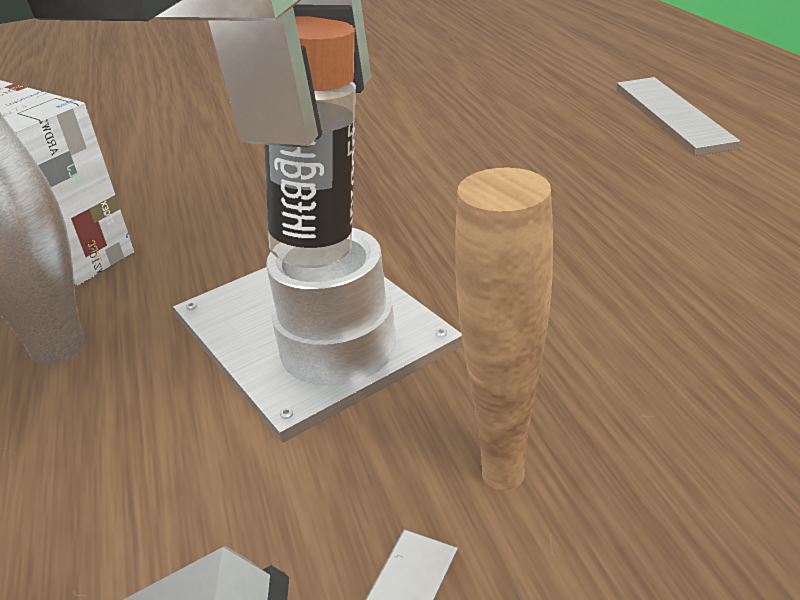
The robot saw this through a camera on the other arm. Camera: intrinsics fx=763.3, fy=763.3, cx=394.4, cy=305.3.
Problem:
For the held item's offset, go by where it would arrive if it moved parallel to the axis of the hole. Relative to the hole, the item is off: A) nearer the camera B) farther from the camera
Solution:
A
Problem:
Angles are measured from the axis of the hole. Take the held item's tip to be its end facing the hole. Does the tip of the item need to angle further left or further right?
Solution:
Further right
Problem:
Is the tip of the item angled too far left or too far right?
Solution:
Too far left
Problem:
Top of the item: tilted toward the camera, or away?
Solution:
Away
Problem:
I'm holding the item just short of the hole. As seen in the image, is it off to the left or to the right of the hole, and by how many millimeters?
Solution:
To the left, 4 mm
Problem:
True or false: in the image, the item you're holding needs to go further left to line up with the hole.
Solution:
False
